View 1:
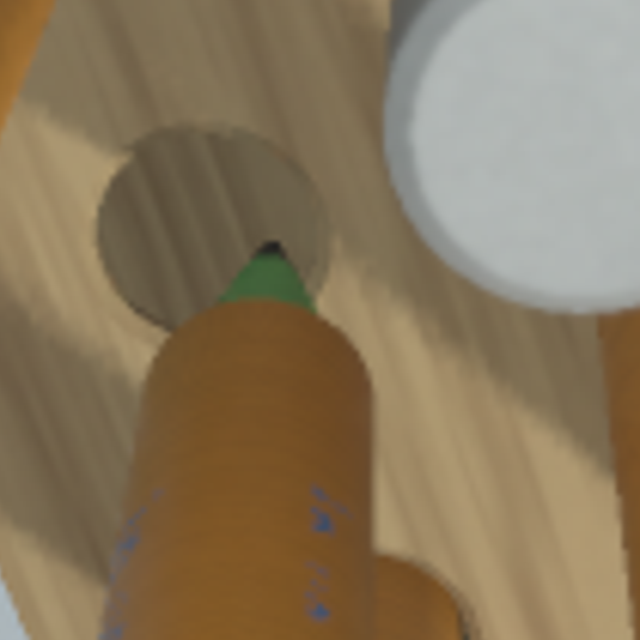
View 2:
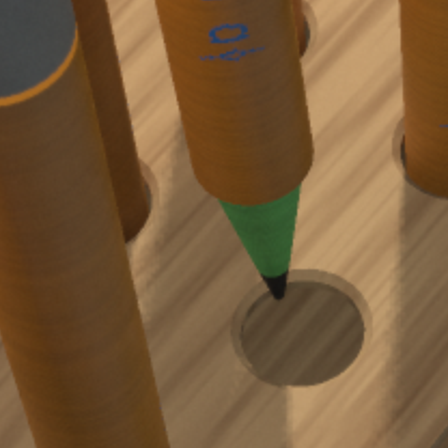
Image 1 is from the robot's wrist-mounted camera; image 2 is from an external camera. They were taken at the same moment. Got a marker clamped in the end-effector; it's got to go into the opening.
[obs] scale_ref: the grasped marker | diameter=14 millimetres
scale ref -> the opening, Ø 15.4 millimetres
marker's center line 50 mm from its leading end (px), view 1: (246, 546)
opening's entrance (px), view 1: (204, 242)
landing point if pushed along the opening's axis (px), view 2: (279, 302)
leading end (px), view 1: (272, 249)
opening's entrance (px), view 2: (302, 328)
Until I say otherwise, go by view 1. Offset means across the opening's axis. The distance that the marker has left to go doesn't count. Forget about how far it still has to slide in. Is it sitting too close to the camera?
Yes
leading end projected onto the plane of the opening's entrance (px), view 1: (273, 241)
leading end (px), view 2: (278, 295)
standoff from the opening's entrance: 1.7 mm
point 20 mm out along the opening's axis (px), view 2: (291, 237)
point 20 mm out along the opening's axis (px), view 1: (182, 350)
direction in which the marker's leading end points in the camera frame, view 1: [-0.05, -0.34, 0.94]
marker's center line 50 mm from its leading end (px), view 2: (231, 40)
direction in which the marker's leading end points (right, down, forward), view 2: [0.05, 0.58, 0.81]
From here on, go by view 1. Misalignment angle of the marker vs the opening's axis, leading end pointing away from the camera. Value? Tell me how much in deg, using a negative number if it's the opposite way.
2
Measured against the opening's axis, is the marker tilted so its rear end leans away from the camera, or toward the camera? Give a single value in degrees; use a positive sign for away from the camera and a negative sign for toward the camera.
-2
